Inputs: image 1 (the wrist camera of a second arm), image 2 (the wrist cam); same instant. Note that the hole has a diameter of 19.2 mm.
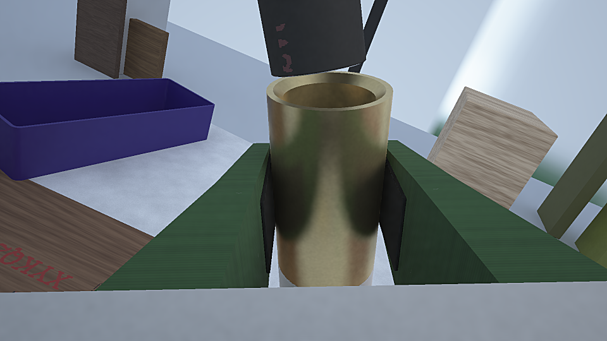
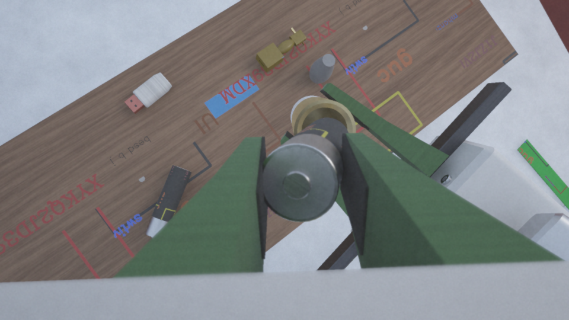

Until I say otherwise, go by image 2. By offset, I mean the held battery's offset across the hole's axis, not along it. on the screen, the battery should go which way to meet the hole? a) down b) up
b
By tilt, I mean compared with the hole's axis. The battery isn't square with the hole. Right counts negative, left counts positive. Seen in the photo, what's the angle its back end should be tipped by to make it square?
-13°
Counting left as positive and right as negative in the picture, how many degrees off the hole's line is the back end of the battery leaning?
13°
